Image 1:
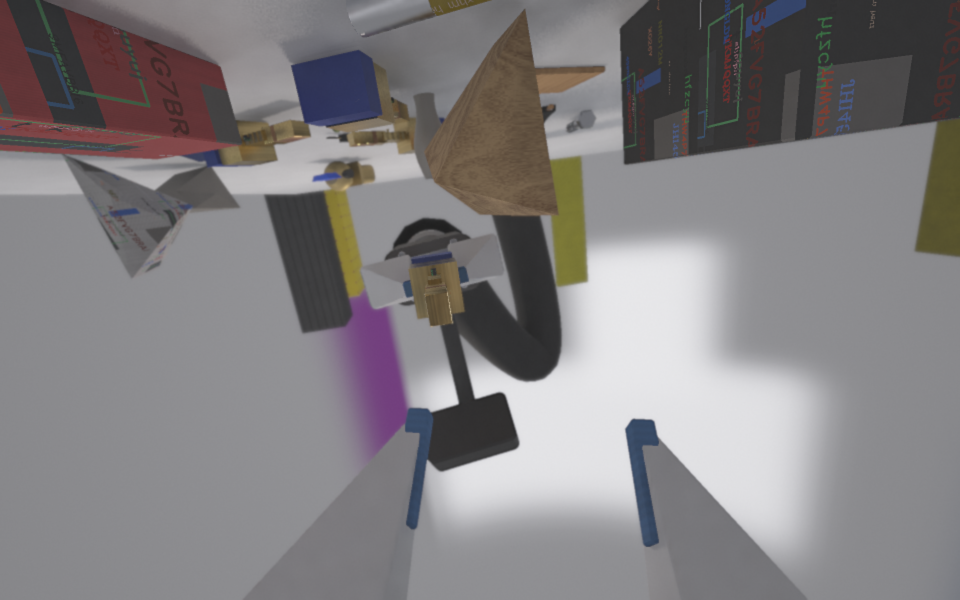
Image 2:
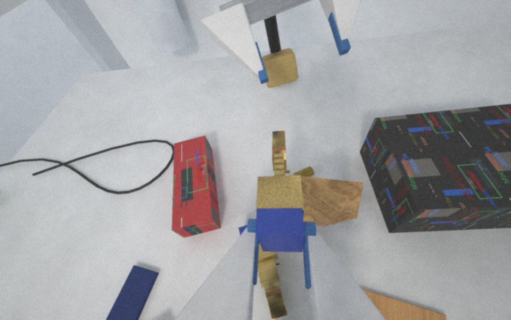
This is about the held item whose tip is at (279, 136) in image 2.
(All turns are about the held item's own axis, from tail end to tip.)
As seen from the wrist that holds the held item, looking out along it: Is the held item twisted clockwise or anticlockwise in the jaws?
anticlockwise
